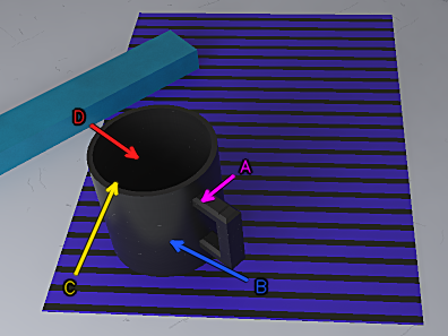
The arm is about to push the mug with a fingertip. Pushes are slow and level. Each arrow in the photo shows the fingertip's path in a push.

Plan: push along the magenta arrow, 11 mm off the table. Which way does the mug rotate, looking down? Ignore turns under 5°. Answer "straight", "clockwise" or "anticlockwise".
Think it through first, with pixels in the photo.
The push goes from [233, 176] to [203, 200].
In the photo, it goes mostly left.
The center of mass is at [169, 202]. Projected to the push's height, it's at [173, 223].
The push's line passes through the center of mass.
Pushing left, through the center of mass, slides it with almost no turn.
Answer: straight
